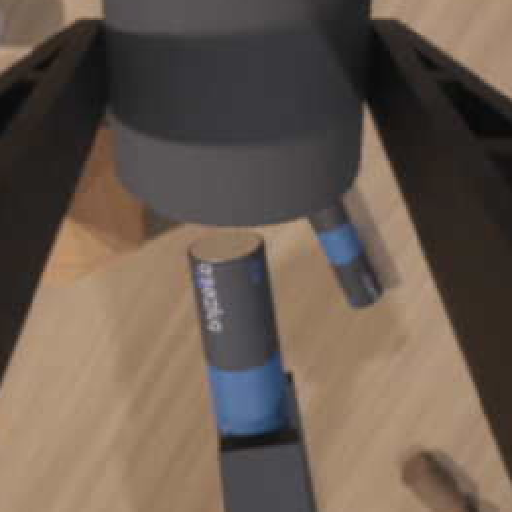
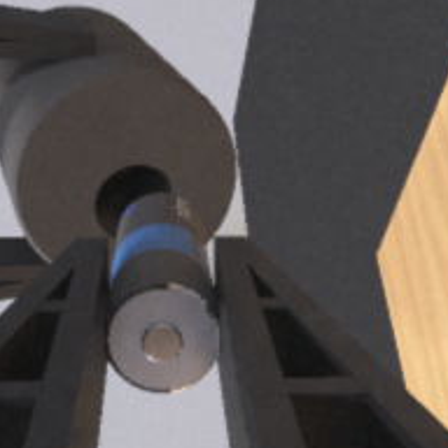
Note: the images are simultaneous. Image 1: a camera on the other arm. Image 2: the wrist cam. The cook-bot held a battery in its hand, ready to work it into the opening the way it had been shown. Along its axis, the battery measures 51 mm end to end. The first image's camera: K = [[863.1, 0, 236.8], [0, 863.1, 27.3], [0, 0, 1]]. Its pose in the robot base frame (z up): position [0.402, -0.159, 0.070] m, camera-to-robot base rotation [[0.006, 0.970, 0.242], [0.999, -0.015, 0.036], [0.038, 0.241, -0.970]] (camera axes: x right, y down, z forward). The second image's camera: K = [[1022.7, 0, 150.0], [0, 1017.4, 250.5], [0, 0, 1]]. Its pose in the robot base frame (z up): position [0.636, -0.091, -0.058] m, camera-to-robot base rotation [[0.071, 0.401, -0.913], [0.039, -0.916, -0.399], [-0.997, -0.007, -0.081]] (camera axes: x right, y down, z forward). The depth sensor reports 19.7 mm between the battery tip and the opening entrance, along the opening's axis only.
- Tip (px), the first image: (225, 244)
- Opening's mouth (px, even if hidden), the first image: (212, 151)
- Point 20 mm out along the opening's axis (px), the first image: (213, 245)
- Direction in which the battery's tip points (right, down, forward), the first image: [-0.14, -0.98, -0.16]
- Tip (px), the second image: (160, 234)
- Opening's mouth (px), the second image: (136, 204)
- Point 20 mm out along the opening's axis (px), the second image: (162, 246)
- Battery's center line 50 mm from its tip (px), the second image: (162, 340)
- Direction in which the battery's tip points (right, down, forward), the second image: [0.01, -0.27, 0.96]
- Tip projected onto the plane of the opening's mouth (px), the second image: (134, 193)
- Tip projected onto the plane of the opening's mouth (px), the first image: (225, 152)

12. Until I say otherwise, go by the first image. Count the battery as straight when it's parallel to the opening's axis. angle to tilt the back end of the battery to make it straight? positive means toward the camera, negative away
-14°

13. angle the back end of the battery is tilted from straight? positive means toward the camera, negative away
+14°

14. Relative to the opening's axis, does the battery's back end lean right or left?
Right

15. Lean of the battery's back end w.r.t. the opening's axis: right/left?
Right

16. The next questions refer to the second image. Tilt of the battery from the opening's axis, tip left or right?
Right

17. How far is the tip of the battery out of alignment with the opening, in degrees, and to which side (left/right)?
14 degrees, right
